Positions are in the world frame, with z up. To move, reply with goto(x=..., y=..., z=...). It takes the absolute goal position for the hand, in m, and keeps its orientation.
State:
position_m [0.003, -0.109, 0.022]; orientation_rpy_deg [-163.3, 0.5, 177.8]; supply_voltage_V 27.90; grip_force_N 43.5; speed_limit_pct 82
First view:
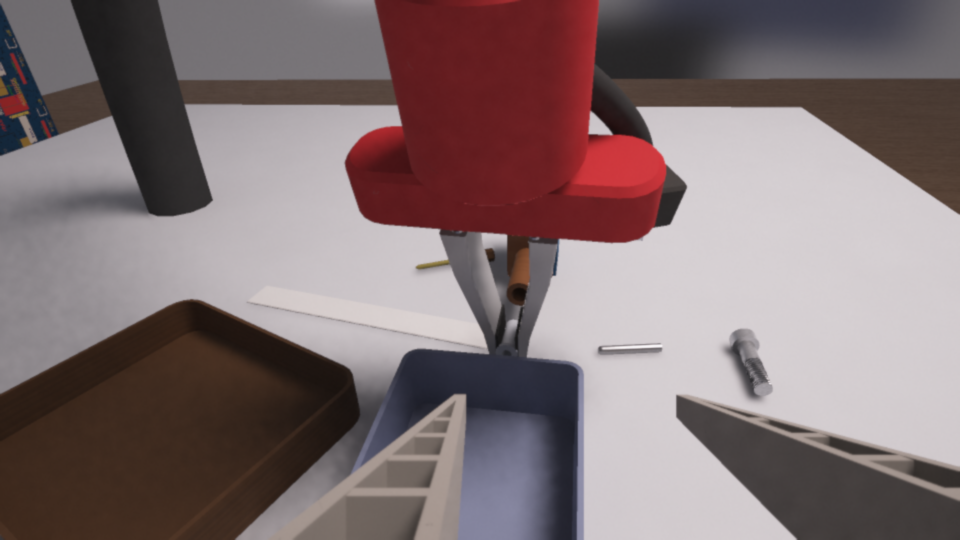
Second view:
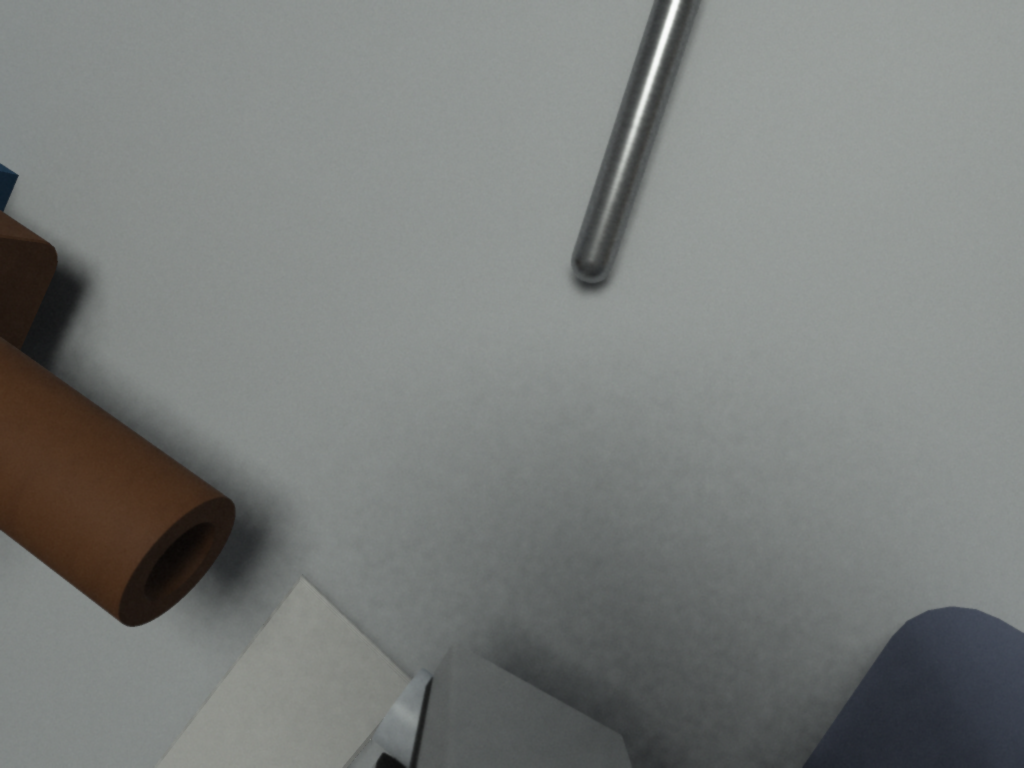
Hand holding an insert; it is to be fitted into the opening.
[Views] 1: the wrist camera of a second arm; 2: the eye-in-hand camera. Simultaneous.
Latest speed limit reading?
82%

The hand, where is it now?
[0.003, -0.109, 0.022]
